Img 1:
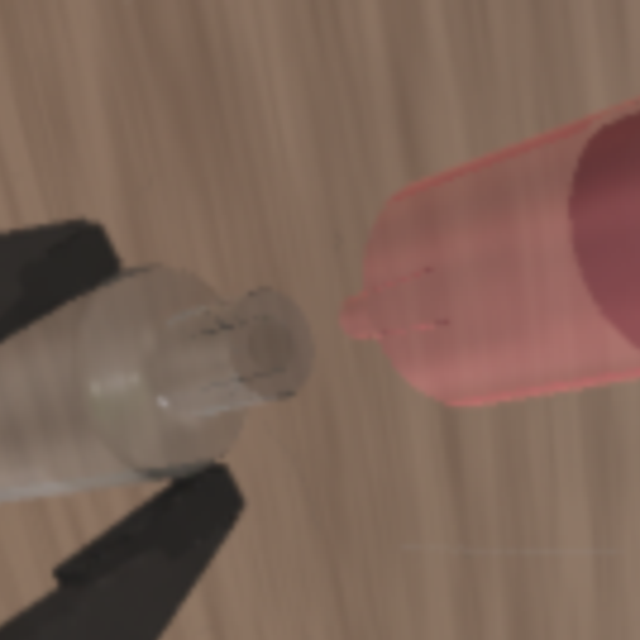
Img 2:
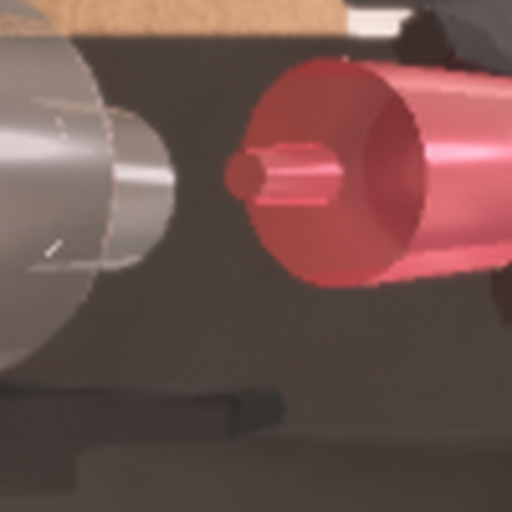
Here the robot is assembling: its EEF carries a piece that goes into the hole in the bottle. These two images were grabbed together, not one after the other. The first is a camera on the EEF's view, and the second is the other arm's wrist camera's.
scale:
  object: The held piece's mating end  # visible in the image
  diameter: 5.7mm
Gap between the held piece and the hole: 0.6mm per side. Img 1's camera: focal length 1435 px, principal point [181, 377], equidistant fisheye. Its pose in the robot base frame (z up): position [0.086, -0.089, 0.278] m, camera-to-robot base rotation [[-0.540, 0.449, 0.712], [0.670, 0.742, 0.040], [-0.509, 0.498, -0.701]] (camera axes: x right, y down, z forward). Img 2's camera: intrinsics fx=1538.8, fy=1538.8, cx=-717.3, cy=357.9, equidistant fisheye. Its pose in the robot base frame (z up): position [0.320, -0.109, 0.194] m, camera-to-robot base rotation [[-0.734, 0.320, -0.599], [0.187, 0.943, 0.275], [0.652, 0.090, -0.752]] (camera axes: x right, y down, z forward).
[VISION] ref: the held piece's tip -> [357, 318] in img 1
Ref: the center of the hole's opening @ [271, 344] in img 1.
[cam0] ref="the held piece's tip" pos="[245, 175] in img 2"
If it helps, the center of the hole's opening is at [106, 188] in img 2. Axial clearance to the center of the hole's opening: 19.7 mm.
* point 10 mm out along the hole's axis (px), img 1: [326, 330]
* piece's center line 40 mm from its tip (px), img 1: [627, 244]
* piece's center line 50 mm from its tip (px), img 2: [459, 171]
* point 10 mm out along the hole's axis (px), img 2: [162, 192]
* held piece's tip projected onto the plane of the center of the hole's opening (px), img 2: [143, 165]
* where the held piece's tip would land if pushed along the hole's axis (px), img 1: [244, 346]
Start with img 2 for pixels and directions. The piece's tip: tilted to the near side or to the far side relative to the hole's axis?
far side
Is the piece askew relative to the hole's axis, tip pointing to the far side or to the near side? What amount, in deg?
far side, 6.1 degrees
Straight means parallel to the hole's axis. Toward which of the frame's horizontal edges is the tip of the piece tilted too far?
Toward the bottom edge
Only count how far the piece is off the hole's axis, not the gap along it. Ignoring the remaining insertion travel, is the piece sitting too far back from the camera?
No.
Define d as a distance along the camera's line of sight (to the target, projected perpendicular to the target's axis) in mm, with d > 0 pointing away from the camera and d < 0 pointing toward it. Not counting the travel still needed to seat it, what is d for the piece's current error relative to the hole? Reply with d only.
-3.6
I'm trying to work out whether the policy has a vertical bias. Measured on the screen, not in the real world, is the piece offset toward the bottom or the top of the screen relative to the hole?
Top
